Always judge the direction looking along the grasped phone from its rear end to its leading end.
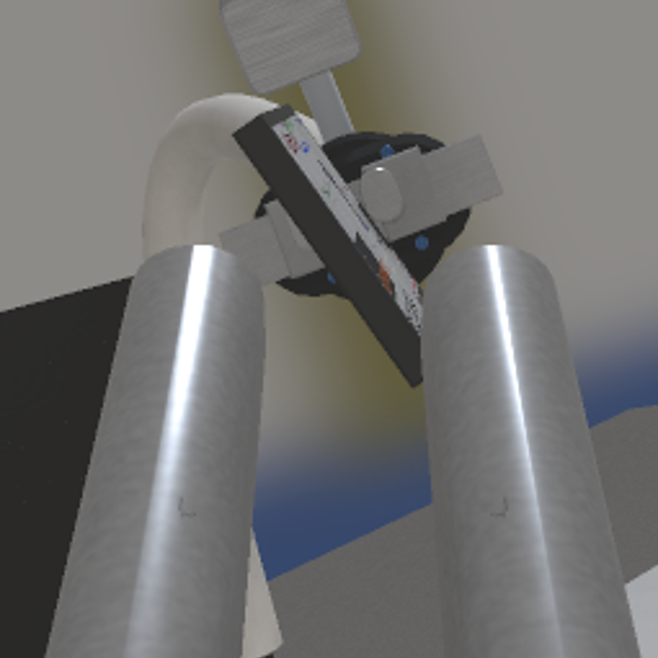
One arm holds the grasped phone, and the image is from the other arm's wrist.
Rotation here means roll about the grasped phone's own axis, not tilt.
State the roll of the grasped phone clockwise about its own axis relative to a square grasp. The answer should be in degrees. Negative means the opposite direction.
15
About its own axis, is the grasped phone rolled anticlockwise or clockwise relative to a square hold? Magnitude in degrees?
15° clockwise
